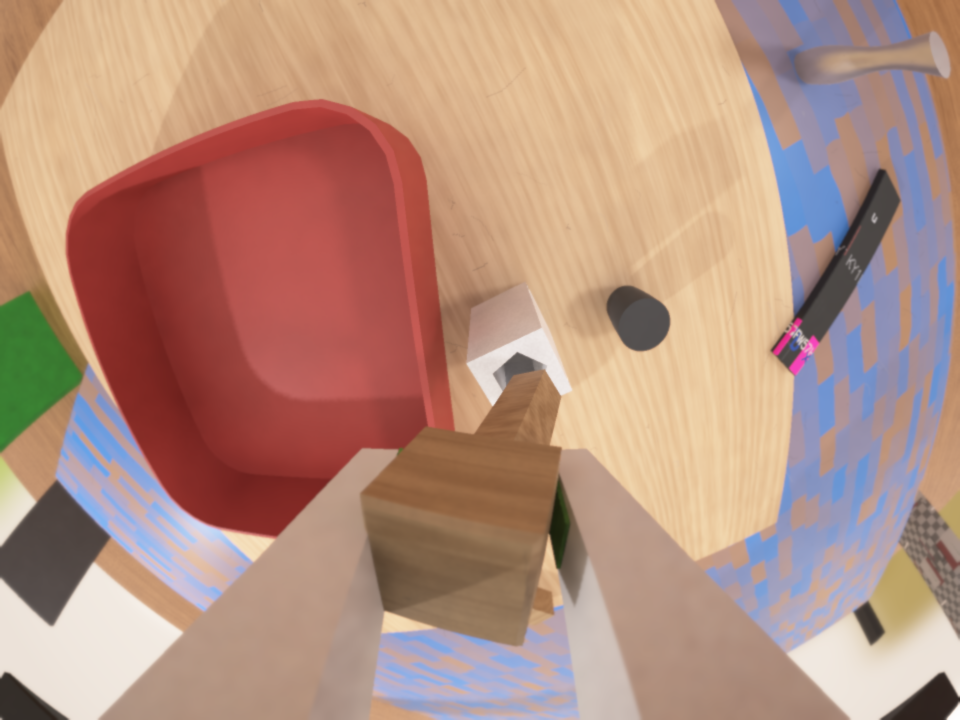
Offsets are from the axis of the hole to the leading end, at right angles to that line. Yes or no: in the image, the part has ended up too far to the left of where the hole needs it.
No
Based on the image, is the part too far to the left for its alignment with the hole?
No
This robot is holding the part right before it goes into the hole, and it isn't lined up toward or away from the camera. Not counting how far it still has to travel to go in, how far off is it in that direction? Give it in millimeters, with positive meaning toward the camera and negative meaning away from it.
+1 mm
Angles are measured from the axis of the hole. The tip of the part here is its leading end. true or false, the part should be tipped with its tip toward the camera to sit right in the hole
true
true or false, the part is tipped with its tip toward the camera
false
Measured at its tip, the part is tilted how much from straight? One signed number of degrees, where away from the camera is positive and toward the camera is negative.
+14.7°
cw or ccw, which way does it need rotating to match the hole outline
ccw
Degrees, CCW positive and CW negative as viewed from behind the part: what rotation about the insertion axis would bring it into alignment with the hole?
28.3°
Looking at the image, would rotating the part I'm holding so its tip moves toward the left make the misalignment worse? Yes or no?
No
